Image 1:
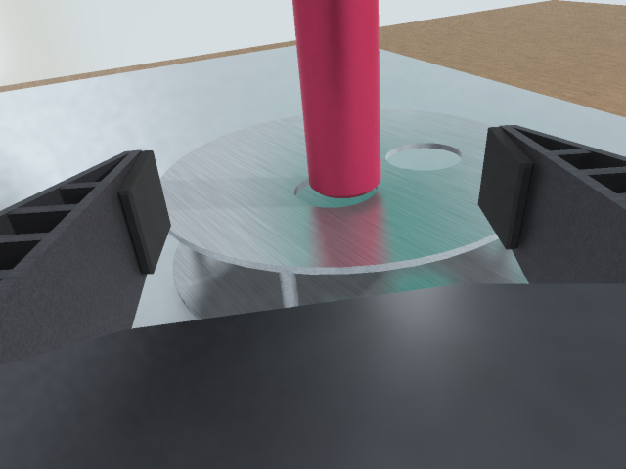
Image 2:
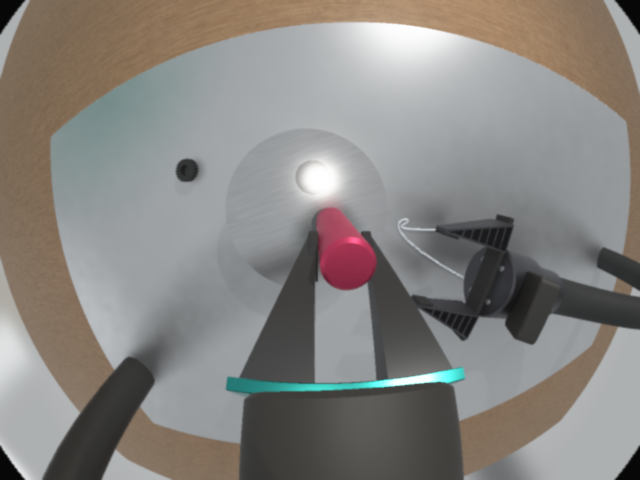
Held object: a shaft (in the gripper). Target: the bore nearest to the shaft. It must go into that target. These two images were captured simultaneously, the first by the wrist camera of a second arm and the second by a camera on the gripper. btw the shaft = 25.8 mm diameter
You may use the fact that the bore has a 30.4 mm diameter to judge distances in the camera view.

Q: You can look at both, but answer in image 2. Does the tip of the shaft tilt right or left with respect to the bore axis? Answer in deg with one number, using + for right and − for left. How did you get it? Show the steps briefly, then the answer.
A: Tip at (330, 221)
50 mm back along its center line: (336, 234)
If it were straight, that would be at (333, 234)
The difference has a component of 2.1 px right
At about 1.45 px/mm, that's 2.1 / 1.45 = 1.4 mm
Its tail end leans asin(1.4 / 50) = 2° that way, so its tip points left
=> -2

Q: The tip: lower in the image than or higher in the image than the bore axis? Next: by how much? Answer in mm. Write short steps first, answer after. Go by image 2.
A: Tip at (330, 221), bore at (328, 224)
Gap along the axis ≈ 2.0 mm
Pushed straight in, it lands at (330, 220)
Its miss has a component of 3.3 px up in the image
Scale that way ≈ 1.09 px/mm
Offset = 3.3 / 1.09 = 3.0 mm
=> Higher, 3.0 mm

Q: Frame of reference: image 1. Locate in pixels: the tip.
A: (345, 184)

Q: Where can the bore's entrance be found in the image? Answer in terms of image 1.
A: (335, 188)

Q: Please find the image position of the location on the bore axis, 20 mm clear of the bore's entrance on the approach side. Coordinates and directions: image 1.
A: (331, 136)

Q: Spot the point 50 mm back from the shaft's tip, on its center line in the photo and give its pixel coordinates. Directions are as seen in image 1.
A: (337, 39)

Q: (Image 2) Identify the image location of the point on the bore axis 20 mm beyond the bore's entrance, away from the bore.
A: (329, 228)

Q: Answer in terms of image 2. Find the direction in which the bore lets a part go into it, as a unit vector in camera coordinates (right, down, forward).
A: [0.00, -0.25, 0.97]

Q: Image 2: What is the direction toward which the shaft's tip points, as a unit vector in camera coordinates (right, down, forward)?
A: [-0.03, -0.26, 0.97]

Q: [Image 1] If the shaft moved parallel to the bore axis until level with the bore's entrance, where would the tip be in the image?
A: (345, 189)

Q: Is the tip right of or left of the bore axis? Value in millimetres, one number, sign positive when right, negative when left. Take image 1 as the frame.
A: 3.5

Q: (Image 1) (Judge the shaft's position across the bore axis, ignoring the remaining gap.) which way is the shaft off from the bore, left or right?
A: right

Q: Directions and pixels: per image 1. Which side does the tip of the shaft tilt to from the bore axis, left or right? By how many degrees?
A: 0 deg
